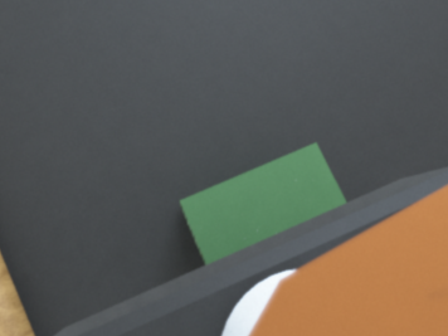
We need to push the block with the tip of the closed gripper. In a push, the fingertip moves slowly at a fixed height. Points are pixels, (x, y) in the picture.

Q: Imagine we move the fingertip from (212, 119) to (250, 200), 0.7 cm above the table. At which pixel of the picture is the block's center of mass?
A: (258, 209)

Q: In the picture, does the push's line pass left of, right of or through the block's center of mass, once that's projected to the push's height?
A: Through it

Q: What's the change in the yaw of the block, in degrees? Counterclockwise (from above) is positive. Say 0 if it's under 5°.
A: 0
